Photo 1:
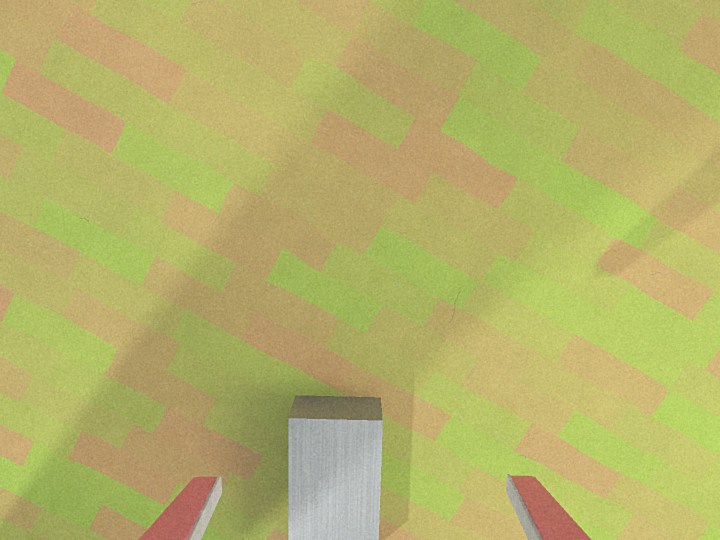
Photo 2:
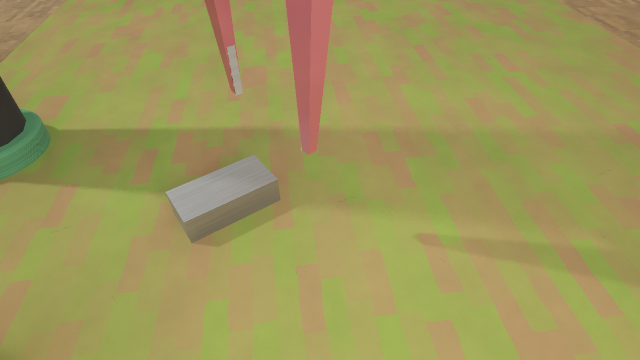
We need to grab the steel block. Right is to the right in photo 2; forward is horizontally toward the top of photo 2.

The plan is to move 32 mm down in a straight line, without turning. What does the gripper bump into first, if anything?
Nothing
